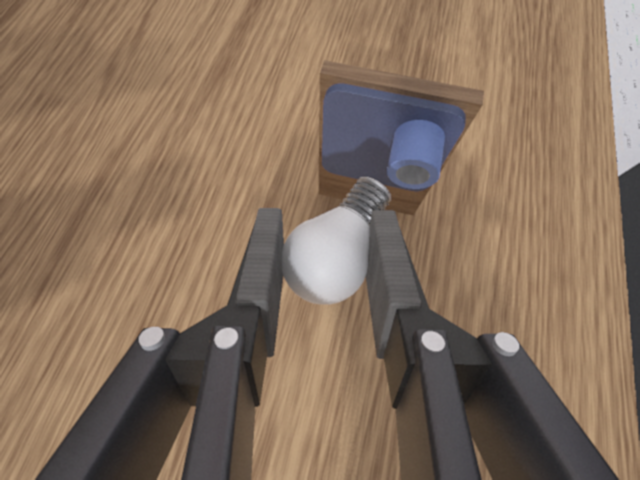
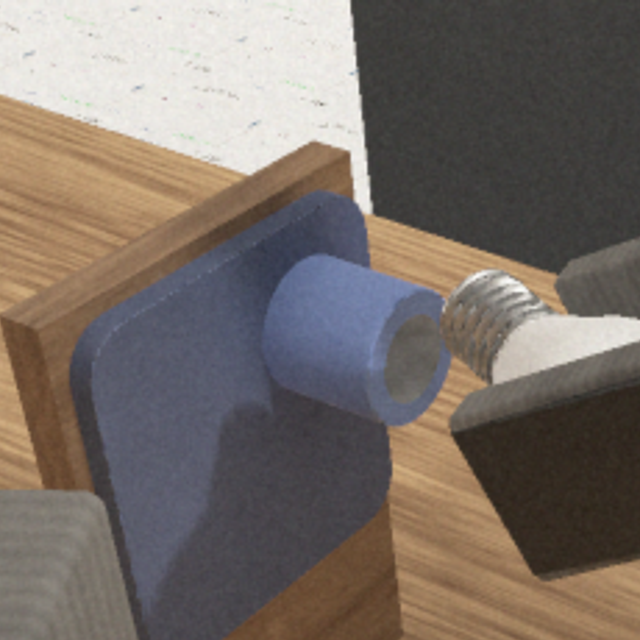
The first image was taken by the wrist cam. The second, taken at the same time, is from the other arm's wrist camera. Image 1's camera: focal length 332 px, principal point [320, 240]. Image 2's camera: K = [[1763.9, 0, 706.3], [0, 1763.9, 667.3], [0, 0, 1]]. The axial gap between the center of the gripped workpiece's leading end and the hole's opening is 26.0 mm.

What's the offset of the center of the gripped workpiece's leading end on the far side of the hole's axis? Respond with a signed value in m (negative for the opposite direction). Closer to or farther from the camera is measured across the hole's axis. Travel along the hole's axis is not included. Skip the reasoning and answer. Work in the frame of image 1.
-0.026
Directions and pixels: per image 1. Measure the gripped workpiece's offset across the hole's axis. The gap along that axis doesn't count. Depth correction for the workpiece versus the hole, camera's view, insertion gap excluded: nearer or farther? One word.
farther
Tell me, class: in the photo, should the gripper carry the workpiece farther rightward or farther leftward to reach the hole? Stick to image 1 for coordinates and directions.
It should carry it farther rightward.
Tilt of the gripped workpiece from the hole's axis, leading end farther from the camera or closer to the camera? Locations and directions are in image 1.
closer
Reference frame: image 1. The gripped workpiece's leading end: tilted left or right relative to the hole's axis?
right
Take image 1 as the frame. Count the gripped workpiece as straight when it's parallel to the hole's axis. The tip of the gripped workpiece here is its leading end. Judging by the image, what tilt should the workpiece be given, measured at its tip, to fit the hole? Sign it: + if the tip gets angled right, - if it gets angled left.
-21.5°
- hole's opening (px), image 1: [412, 175]
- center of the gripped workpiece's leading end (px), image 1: [375, 189]
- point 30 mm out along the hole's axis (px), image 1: [402, 236]
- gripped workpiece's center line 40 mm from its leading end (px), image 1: [308, 282]
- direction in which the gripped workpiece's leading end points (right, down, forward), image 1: [0.57, -0.79, 0.21]
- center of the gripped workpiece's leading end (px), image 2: [478, 311]
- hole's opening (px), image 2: [413, 359]
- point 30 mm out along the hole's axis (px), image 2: [570, 414]
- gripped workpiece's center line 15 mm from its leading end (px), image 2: [541, 365]
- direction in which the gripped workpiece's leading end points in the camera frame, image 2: [-0.62, -0.59, 0.51]
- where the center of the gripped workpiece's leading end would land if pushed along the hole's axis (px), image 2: [331, 262]
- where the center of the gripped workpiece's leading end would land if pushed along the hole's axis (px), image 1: [387, 131]
